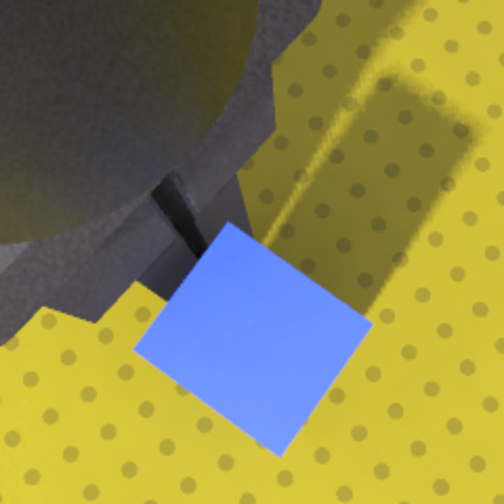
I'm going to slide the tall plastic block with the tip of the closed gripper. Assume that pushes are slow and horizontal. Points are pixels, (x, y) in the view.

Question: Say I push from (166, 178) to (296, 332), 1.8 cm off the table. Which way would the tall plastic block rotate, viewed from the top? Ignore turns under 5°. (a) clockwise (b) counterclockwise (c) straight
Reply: a
